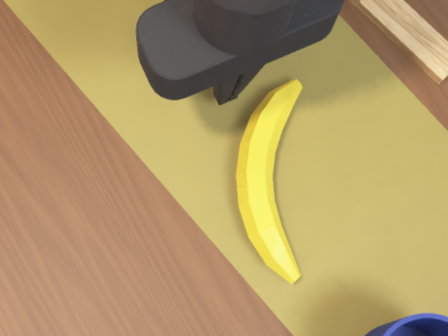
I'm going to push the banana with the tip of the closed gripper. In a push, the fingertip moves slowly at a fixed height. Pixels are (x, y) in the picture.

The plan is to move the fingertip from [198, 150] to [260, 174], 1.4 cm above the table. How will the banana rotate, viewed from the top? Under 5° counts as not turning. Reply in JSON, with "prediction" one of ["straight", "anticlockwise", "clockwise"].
{"prediction": "straight"}
